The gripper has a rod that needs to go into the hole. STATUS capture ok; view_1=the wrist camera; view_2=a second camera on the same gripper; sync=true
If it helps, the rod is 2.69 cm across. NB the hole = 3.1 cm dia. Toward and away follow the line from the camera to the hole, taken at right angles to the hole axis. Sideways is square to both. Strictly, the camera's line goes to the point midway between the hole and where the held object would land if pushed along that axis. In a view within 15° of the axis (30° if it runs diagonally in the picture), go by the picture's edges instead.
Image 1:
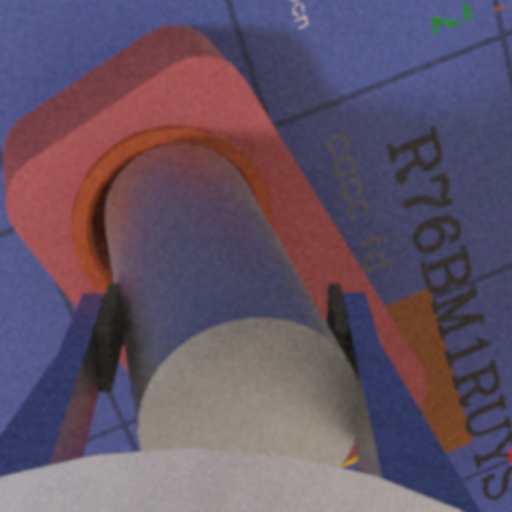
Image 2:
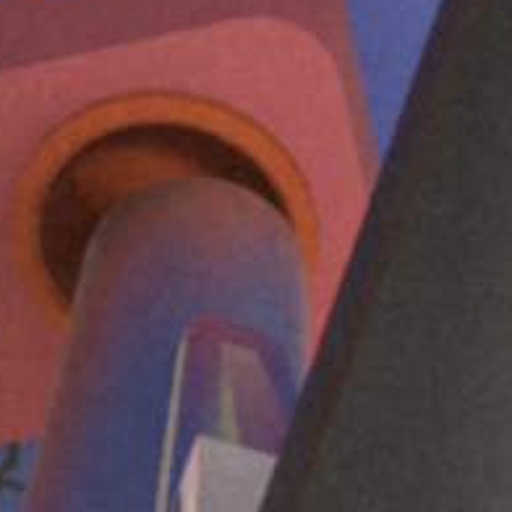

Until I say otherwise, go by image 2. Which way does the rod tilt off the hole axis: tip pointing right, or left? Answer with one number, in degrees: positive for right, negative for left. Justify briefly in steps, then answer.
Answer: Tip at [195, 281]
10 mm back along its center line: [190, 321]
If it were straight, that would be at [187, 324]
The difference has a component of 1.8 px right
At about 8.75 px/mm, that's 1.8 / 8.75 = 0.2 mm
Its back end leans asin(0.2 / 10) = 1° that way, so its tip points left
So: -1

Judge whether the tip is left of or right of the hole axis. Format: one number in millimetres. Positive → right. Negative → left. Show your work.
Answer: Tip at [195, 281], hole at [162, 245]
Gap along the axis ≈ 6.5 mm
Pushed straight in, it lands at [199, 255]
Its miss has a component of 38.1 px right
Scale that way ≈ 8.16 px/mm
Offset = 38.1 / 8.16 = 4.7 mm
So: +4.7
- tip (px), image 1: [179, 215]
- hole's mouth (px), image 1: [174, 227]
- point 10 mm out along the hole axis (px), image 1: [183, 246]
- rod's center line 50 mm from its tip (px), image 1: [221, 334]
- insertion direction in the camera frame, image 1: [-0.22, -0.40, 0.89]
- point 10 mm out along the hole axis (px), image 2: [154, 285]
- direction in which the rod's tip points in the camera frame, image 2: [0.04, -0.55, 0.83]
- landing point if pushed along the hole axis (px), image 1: [173, 203]
